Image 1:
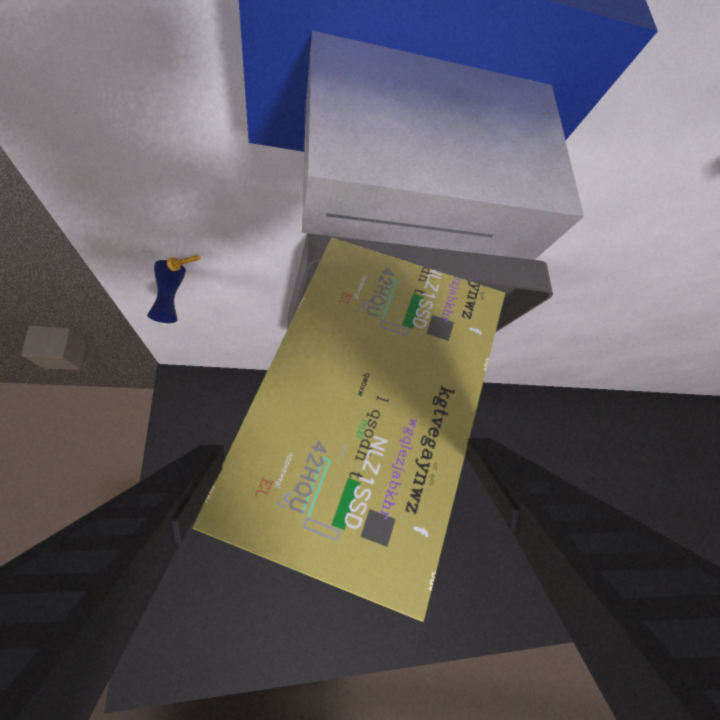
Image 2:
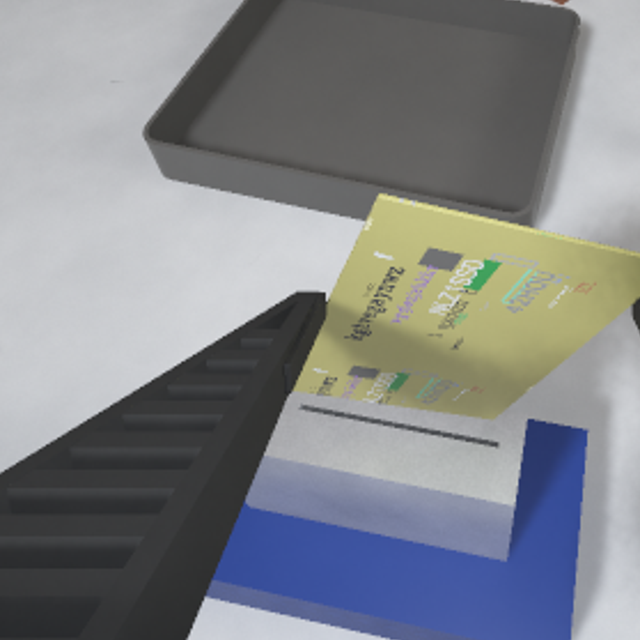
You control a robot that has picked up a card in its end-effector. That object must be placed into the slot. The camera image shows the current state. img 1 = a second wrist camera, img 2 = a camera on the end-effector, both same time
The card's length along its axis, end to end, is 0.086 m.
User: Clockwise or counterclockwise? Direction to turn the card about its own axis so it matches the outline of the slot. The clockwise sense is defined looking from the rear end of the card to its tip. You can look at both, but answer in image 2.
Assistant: clockwise

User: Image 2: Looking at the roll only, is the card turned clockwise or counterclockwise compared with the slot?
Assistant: counterclockwise

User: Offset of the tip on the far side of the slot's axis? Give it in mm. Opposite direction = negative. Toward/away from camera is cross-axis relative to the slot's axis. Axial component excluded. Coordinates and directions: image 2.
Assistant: 0.0

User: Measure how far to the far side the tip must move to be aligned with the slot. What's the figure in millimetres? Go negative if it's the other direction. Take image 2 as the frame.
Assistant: 0.0

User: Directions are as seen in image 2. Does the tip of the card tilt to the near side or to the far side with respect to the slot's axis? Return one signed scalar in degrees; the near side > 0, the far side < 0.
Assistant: -9

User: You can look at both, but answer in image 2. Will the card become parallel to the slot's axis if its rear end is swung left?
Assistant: yes

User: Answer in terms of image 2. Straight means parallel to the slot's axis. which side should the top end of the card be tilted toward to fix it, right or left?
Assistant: left
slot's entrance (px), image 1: (413, 226)
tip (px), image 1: (416, 264)
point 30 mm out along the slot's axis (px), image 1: (420, 314)
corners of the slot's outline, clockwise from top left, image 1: (329, 213), (491, 234), (489, 237), (328, 216)
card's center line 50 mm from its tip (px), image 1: (360, 420)
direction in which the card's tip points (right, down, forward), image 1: [0.34, -0.87, 0.35]
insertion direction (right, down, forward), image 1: [-0.02, -0.95, 0.31]
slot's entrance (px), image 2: (397, 425)
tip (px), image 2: (393, 404)
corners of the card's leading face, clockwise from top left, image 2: (291, 387), (488, 416), (488, 419), (291, 391)
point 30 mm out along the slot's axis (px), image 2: (388, 375)
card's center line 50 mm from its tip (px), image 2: (462, 321)
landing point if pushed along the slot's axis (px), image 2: (397, 425)
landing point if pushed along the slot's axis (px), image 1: (413, 226)
